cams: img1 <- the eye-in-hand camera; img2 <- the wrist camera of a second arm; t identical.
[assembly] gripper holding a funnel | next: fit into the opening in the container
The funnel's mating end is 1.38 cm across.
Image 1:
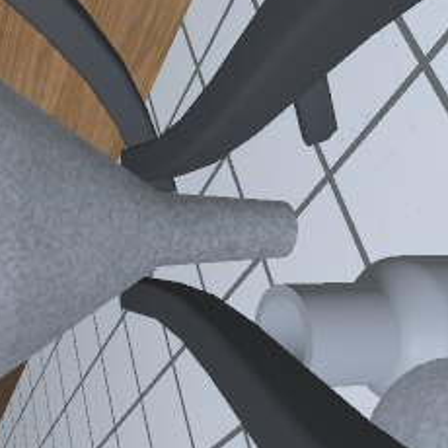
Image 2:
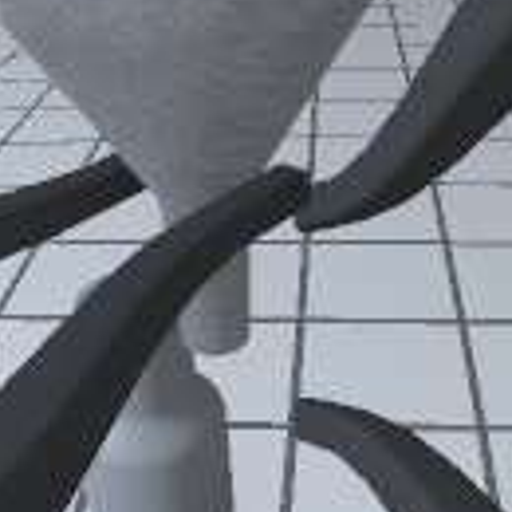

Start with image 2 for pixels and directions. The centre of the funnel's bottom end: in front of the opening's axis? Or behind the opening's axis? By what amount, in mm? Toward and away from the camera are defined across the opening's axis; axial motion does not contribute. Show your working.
Image 2: tip at [215, 336], opening at [130, 298]
Image 1: tip at [281, 229], opening at [281, 336]
Let g be the gap along the axis, d the offset away from image 2's camera, and s the offset to the right in image 2
s ≈ 13.9 mm
In image 2 it looks -8.2 mm out along the axis: 0.85 g + 0.52 d - 0.03 s = -8.2
In image 1 it looks -20.7 mm across the axis (down is positive): 0.6 d - 0.8 s = -20.7
Solving: g = 0.6 mm, d = -16.0 mm
Answer: in front, 16.0 mm

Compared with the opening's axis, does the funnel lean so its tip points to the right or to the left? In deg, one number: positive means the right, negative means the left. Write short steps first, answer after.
Tip at [215, 336]
50 mm back along its center line: [191, 41]
If it were straight, that would be at [191, 41]
The difference has a component of 0.0 px to the right
At about 7.17 px/mm, that's 0.0 / 7.17 = 0.0 mm
Its tail end leans asin(0.0 / 50) = 0° that way
Answer: 0
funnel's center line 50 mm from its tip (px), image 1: [31, 229]
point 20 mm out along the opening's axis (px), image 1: [188, 341]
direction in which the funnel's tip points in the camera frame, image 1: [0.96, 0.00, 0.28]
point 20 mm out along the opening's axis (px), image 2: [116, 199]
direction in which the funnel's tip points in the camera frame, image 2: [0.06, 0.83, 0.55]
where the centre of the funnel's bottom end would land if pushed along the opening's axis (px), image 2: [216, 339]
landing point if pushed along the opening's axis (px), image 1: [283, 229]

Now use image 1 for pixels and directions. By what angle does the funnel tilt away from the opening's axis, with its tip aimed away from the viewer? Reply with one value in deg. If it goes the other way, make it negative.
0
